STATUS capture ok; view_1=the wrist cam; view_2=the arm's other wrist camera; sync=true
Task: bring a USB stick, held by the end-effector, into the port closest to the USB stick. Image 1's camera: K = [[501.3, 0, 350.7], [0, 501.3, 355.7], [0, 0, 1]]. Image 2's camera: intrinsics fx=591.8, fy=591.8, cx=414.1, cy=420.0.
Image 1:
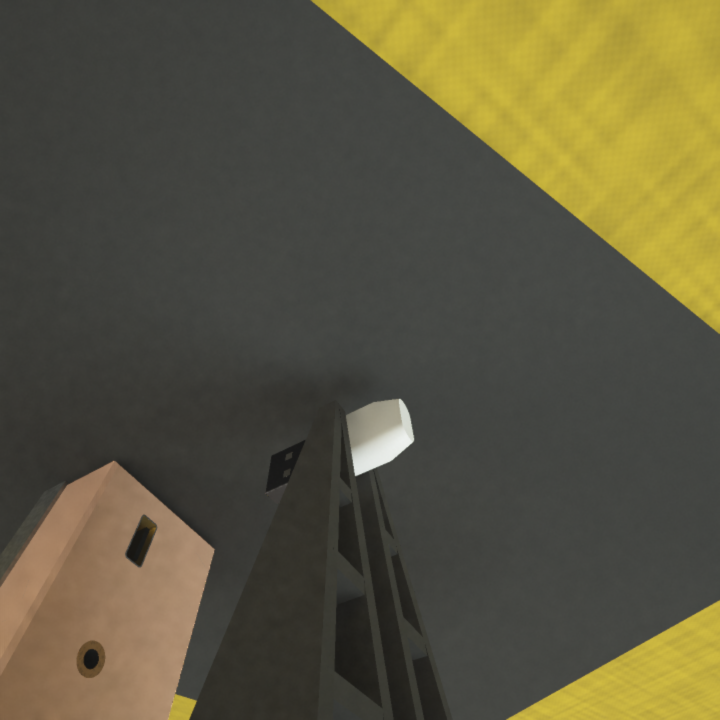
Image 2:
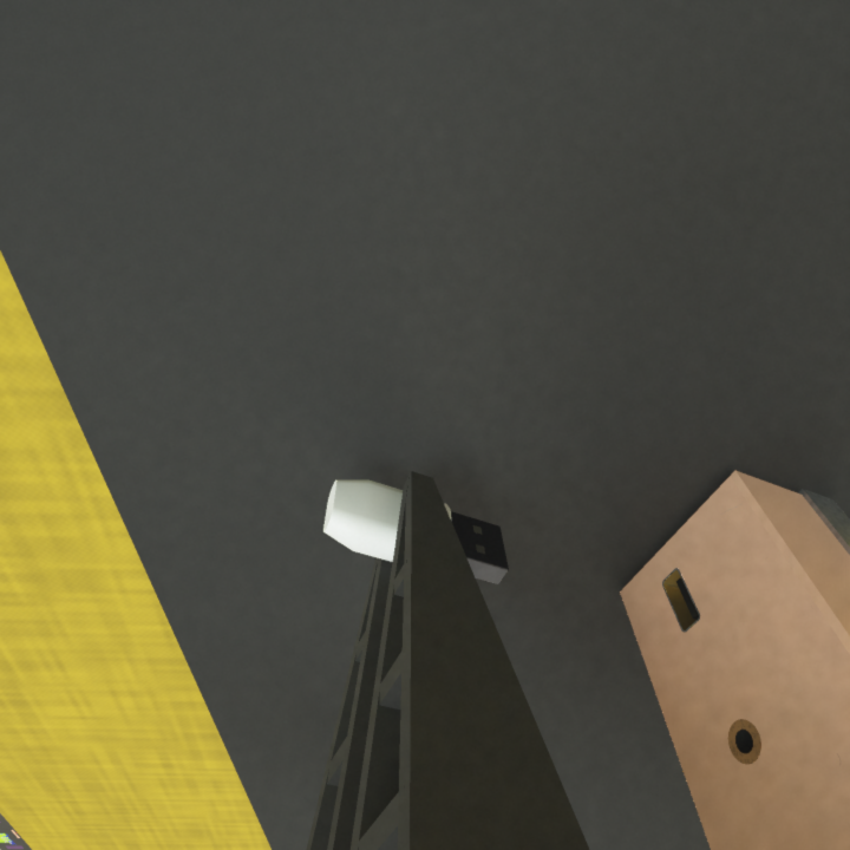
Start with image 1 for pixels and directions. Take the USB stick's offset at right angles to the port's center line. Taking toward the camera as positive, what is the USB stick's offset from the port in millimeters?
1.6 mm

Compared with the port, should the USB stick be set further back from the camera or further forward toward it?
Further back

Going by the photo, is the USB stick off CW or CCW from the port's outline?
It's off 2° CCW.

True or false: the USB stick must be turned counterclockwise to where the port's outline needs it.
False
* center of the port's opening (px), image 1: (141, 540)
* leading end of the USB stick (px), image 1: (273, 479)
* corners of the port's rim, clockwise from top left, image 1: (143, 514), (156, 526), (140, 567), (125, 555)
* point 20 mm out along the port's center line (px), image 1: (201, 513)
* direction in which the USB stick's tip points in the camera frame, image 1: [-0.86, 0.43, 0.27]
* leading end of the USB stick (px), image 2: (499, 554)
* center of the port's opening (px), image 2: (680, 599)
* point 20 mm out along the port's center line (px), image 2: (601, 575)
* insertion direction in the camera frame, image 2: [0.92, 0.31, 0.23]
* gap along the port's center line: 43.1 mm
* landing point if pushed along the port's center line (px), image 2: (678, 606)
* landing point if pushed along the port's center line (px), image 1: (137, 540)
